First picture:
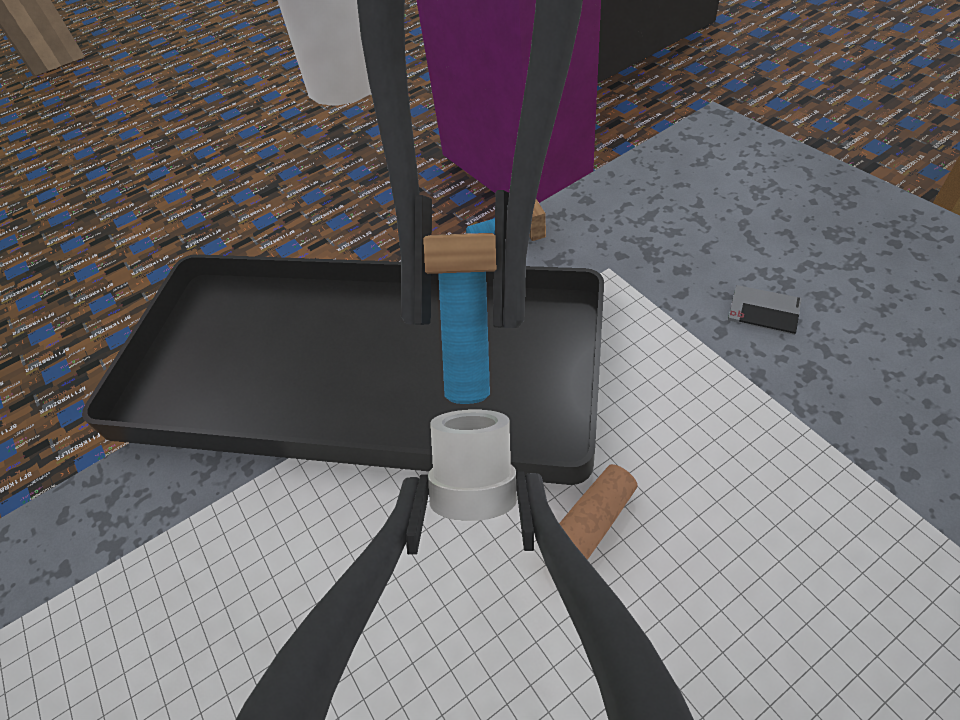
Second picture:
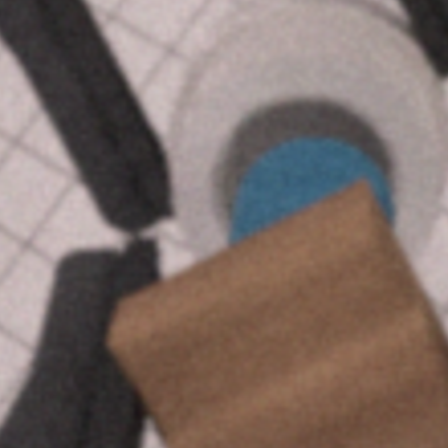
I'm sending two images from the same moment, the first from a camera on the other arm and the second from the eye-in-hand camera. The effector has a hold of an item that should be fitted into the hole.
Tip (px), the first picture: (467, 398)
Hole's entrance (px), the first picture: (469, 420)
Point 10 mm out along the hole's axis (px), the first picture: (468, 386)
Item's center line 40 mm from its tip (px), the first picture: (461, 252)
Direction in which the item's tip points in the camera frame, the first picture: [0.04, 0.98, 0.21]
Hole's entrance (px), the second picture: (307, 187)
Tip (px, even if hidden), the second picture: (314, 212)
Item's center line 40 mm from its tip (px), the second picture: (304, 380)
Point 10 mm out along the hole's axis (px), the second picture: (305, 220)
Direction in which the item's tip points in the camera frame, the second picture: [0.01, -0.12, 0.99]
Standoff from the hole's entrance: 6.2 mm
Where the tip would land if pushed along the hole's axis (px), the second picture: (315, 191)
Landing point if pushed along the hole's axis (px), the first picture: (468, 420)
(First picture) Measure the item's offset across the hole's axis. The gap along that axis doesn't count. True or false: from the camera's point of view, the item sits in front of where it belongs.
False
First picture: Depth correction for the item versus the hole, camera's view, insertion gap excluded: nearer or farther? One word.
nearer
